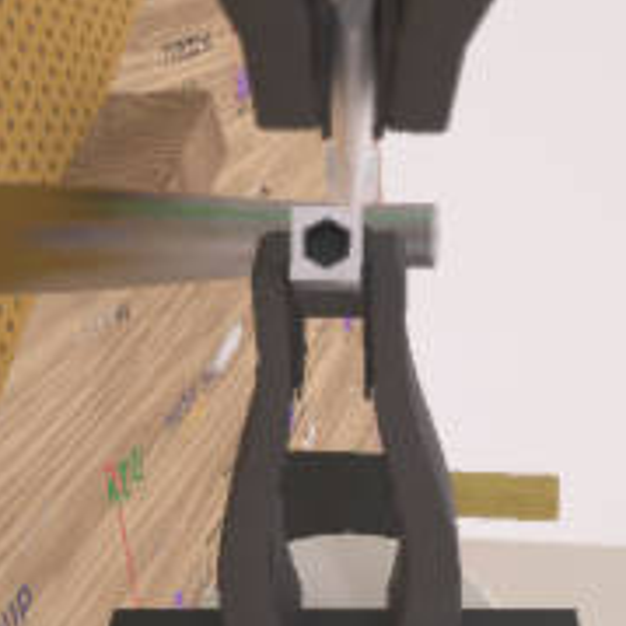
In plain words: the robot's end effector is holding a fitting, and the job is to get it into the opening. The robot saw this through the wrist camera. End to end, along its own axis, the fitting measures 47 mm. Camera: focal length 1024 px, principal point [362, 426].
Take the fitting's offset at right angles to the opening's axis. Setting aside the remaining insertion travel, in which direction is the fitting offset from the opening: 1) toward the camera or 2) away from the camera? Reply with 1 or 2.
1
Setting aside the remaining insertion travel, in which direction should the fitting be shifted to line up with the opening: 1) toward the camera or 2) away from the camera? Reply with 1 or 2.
2
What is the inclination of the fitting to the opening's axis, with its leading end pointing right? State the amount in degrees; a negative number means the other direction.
-1
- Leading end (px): [351, 186]
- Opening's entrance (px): [326, 243]
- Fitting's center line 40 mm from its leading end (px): [353, 30]
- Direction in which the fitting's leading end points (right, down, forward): [-0.02, 0.14, 0.99]
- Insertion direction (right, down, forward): [0.01, 0.14, 0.99]
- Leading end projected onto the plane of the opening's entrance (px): [354, 247]
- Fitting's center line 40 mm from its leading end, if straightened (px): [343, 30]
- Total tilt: 1°
